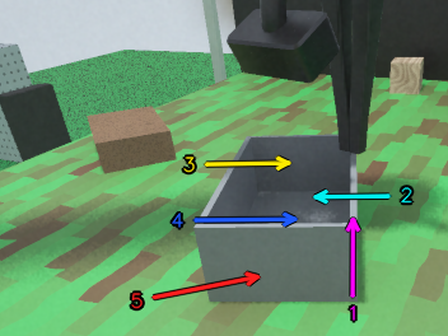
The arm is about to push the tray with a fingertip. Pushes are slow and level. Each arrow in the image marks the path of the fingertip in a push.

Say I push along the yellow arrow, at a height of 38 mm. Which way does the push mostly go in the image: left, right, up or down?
right

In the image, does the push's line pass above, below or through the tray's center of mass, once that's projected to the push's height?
Above it

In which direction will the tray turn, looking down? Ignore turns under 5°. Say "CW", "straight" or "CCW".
CW
